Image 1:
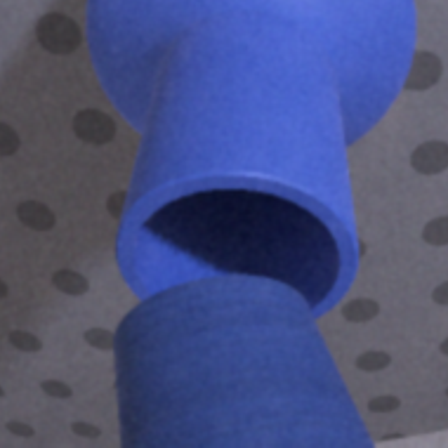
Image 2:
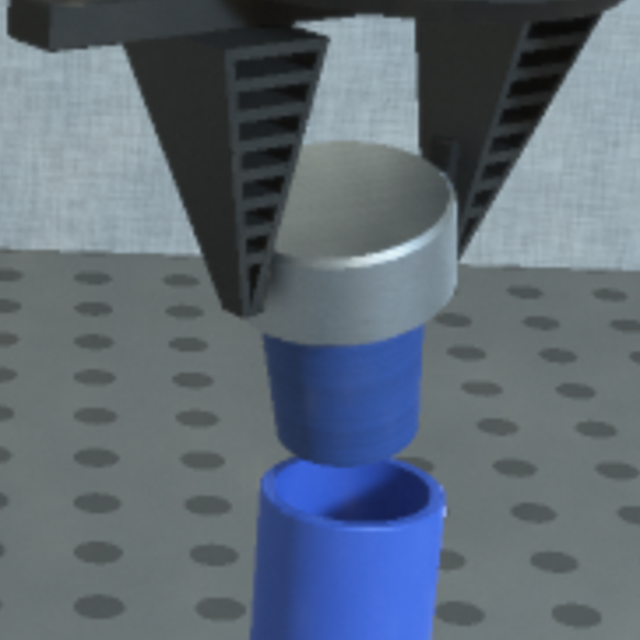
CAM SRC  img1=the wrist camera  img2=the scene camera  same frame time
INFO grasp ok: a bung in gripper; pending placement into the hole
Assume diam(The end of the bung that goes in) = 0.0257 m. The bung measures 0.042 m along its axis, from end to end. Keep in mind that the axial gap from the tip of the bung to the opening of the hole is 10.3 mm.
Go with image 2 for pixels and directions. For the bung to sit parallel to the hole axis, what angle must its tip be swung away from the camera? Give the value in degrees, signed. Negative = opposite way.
-13.9

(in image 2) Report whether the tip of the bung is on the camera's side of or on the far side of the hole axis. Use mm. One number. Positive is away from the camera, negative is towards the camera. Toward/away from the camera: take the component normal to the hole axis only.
+2
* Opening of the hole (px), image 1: (236, 265)
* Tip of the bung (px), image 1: (213, 336)
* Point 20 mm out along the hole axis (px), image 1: (229, 392)
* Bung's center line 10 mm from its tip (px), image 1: (231, 406)
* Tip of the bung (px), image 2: (347, 423)
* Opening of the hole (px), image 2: (352, 488)
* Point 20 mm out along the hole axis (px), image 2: (362, 374)
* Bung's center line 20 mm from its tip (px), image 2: (342, 320)
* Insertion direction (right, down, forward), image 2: [-0.06, 0.88, 0.46]
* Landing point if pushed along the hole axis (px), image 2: (342, 481)
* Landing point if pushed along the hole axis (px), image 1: (218, 275)

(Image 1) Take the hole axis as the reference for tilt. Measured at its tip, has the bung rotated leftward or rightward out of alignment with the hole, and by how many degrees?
Leftward, 14.6°

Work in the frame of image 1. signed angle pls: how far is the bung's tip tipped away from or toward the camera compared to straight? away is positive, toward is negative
-3.9°

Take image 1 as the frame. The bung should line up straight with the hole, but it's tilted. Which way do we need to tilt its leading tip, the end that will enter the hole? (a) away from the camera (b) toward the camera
a
